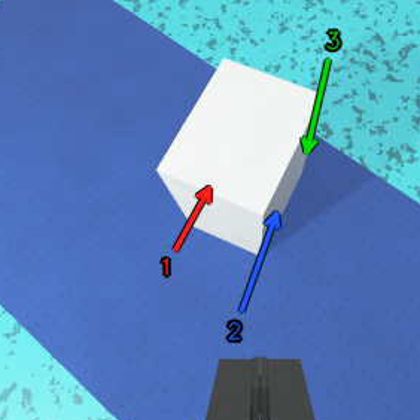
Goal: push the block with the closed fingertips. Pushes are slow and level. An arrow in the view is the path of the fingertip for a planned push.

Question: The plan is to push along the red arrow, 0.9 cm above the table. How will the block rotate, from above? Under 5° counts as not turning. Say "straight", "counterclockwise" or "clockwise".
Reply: clockwise
